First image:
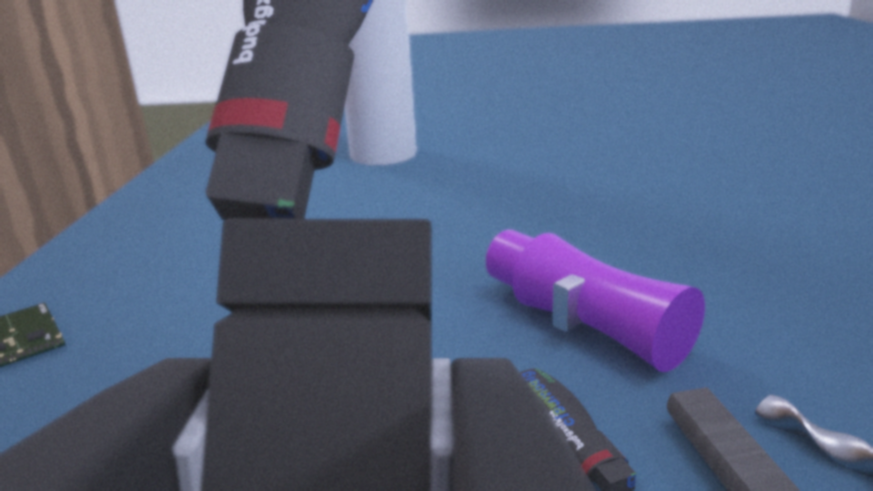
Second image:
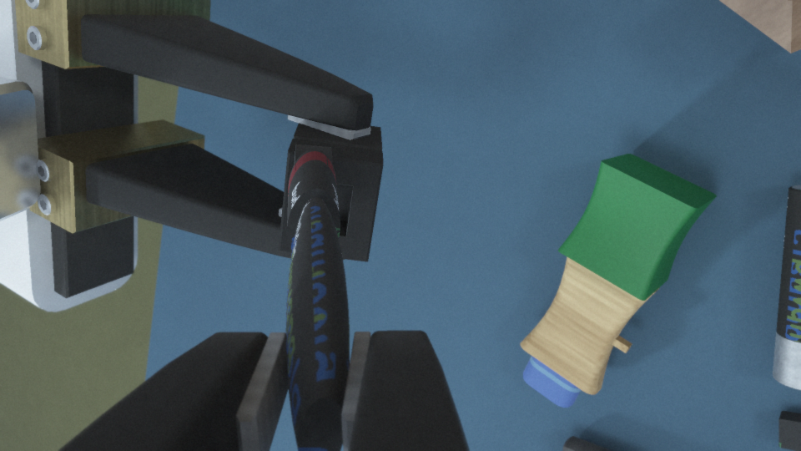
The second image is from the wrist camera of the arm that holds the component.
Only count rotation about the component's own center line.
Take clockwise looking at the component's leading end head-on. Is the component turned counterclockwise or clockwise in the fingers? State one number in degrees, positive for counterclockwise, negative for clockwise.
+9.6
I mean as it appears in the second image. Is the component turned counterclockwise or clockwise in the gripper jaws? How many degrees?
Clockwise, 9.6°
